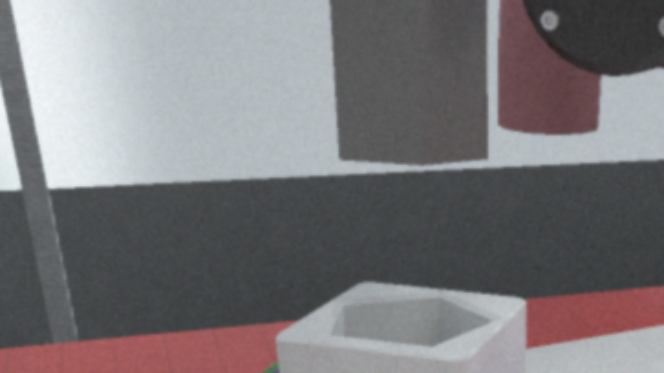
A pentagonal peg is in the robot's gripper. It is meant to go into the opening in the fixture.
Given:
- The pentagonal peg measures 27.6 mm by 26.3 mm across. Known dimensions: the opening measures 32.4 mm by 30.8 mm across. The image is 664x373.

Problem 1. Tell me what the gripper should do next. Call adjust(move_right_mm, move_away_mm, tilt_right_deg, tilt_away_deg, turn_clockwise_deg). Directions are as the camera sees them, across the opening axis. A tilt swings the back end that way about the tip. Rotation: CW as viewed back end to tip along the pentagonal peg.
adjust(-2.0, -10.2, 0, -4, -6)
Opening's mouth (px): [407, 316]
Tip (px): [411, 157]
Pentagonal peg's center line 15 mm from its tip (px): [408, 71]
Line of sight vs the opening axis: 72°
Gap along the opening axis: 27.9 mm
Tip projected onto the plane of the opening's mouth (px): [417, 300]
